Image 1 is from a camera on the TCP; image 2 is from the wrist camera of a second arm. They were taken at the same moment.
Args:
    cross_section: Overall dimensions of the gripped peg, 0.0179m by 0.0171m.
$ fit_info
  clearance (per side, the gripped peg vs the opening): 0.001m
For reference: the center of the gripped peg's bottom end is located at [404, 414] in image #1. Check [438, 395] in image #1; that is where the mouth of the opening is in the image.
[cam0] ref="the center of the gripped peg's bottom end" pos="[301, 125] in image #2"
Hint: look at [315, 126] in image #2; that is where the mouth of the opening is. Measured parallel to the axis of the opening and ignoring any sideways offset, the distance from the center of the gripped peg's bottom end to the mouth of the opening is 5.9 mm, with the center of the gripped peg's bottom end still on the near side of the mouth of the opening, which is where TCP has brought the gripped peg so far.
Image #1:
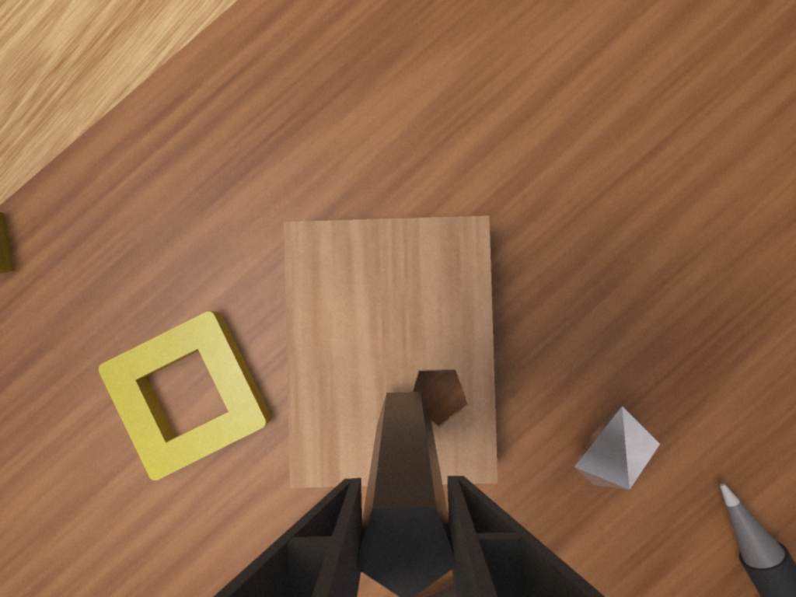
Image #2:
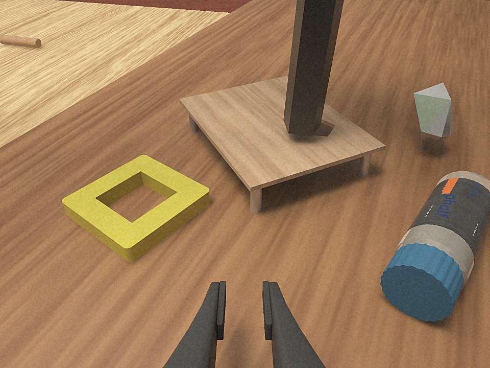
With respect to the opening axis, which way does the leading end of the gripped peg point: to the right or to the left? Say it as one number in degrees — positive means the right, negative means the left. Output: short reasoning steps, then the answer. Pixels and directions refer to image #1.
Leading end at [404, 414]
50 mm back along its center line: [404, 482]
If it were straight, that would be at [403, 461]
The difference has a component of 0.9 px to the right
At about 4.39 px/mm, that's 0.9 / 4.39 = 0.2 mm
Its rear end leans asin(0.2 / 50) = 0° that way
=> 0
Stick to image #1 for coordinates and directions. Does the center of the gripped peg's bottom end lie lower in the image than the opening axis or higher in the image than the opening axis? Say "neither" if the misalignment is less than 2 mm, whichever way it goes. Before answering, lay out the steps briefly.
Leading end at [404, 414], opening at [438, 395]
Gap along the axis ≈ 5.9 mm
Pushed straight in, it lands at [404, 411]
Its miss has a component of 15.6 px toward the bottom of the picture
Scale that way ≈ 2.95 px/mm
Offset = 15.6 / 2.95 = 5.3 mm
=> Lower
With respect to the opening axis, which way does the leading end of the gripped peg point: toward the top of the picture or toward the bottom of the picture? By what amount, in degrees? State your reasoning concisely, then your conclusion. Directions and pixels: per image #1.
Leading end at [404, 414]
50 mm back along its center line: [404, 482]
If it were straight, that would be at [403, 461]
The difference has a component of 20.6 px toward the bottom of the picture
At about 4.42 px/mm, that's 20.6 / 4.42 = 4.7 mm
Its rear end leans asin(4.7 / 50) = 5° that way, so its leading end points toward the top of the picture
=> 5° up
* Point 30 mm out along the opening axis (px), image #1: [445, 414]
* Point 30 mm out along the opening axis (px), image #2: [321, 68]
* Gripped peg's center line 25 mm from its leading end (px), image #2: [308, 77]
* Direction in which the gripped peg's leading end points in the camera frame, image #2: [-0.03, 0.73, 0.68]
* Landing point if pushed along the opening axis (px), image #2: [300, 136]
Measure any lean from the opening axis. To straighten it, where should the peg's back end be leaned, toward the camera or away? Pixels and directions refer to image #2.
It should be leaned away from the camera.
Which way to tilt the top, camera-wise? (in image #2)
Away from the camera.
